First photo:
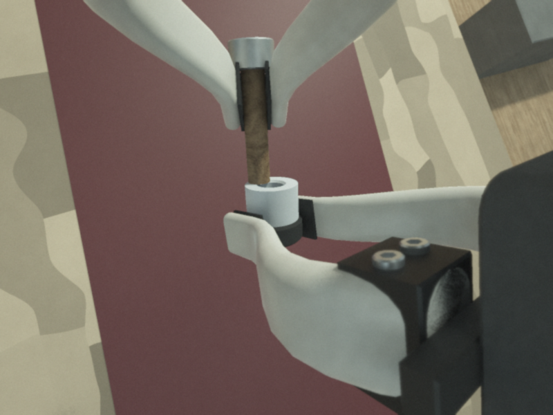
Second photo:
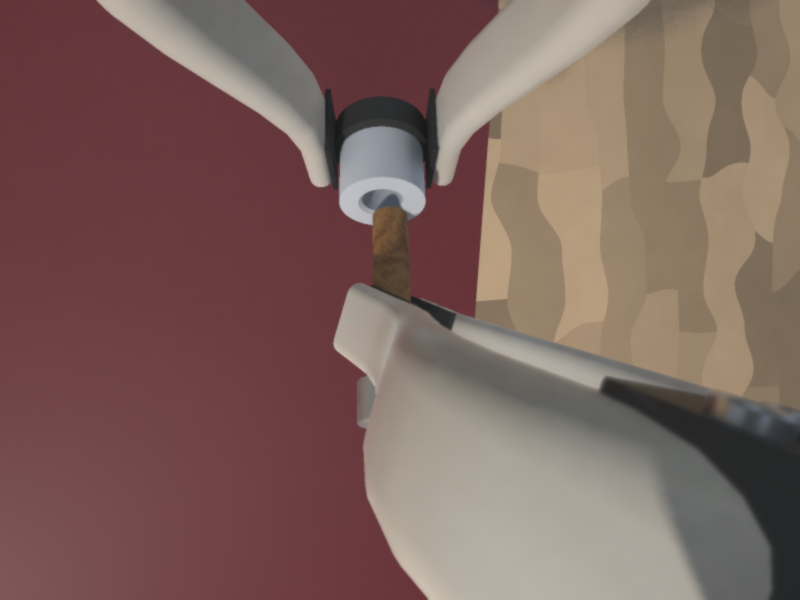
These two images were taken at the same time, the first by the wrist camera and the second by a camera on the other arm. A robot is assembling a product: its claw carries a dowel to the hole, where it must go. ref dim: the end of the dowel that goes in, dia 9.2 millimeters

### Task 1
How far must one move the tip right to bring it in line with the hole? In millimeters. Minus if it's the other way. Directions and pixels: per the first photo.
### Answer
5
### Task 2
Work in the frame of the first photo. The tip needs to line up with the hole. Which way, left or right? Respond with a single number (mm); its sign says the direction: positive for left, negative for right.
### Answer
-5
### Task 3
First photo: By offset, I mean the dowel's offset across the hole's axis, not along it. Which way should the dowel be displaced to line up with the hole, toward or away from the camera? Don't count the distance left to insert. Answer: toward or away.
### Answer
toward
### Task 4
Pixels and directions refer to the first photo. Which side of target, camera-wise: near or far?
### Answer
Far.
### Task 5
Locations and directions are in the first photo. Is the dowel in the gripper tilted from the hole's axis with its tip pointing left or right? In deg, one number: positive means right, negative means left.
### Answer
0
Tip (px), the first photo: [259, 181]
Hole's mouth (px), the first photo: [271, 183]
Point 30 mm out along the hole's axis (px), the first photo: [267, 107]
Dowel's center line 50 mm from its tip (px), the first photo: [251, 51]
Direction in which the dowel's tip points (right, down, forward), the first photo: [0.04, 0.94, 0.33]
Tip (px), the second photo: [390, 216]
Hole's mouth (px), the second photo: [382, 203]
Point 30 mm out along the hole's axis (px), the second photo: [384, 314]
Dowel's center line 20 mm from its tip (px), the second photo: [391, 285]
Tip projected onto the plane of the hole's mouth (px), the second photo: [389, 215]
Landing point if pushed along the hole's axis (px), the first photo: [259, 182]
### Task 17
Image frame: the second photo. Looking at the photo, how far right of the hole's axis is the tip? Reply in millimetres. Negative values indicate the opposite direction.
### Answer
2
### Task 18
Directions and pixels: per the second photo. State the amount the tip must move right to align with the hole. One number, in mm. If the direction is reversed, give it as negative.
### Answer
-2
